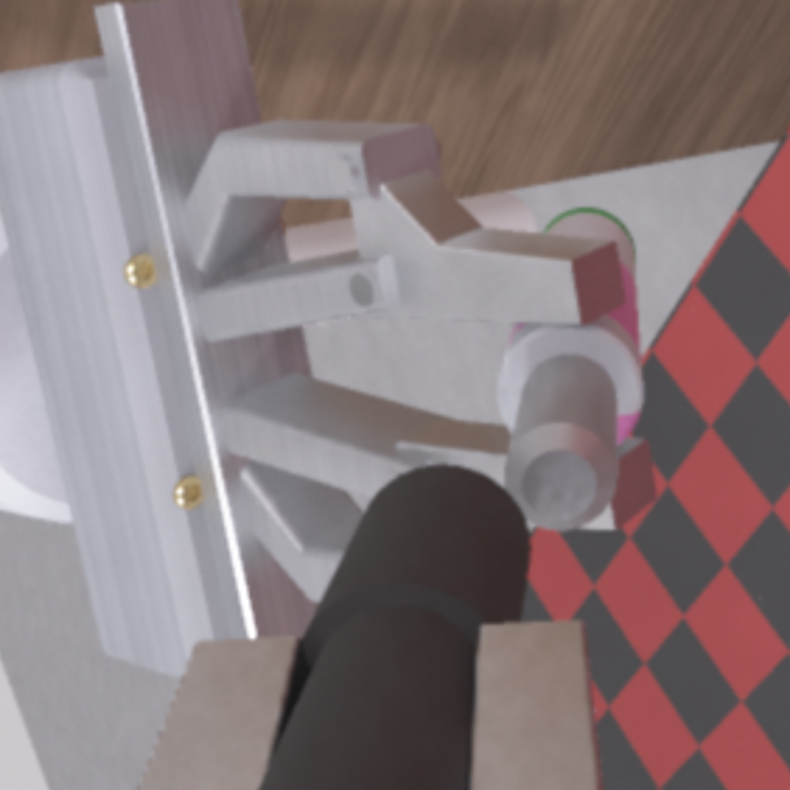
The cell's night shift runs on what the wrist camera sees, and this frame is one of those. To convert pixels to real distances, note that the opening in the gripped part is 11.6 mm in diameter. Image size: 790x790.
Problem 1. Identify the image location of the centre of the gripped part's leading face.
[444, 546]

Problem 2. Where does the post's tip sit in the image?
[559, 485]

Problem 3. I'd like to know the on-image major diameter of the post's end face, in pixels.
74

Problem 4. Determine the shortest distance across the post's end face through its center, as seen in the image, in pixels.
70

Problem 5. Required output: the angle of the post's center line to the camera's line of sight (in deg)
23

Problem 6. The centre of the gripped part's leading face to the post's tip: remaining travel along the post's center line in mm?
1.8 mm

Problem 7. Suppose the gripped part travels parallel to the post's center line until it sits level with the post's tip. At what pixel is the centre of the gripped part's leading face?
[447, 538]

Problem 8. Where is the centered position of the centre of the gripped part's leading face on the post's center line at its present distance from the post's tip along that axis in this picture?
[558, 492]

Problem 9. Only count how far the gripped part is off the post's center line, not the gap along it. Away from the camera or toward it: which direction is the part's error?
Away from the camera.

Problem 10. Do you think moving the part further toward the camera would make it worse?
No

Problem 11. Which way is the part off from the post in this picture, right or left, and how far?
Left, 9.6 mm

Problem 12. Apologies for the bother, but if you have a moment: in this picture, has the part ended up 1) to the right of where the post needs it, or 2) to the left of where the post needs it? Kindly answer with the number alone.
2
